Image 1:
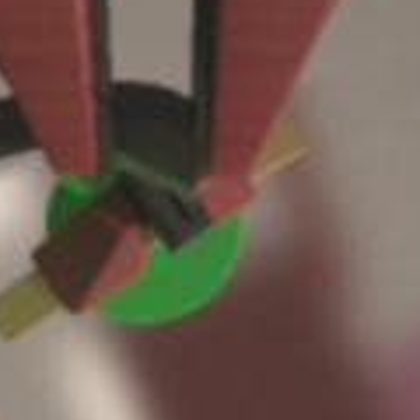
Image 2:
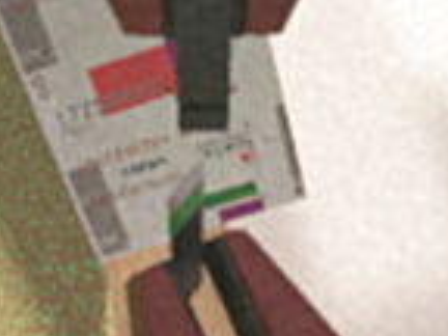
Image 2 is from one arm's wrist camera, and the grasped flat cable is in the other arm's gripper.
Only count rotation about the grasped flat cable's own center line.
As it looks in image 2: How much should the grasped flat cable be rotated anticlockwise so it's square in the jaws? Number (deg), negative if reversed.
-29
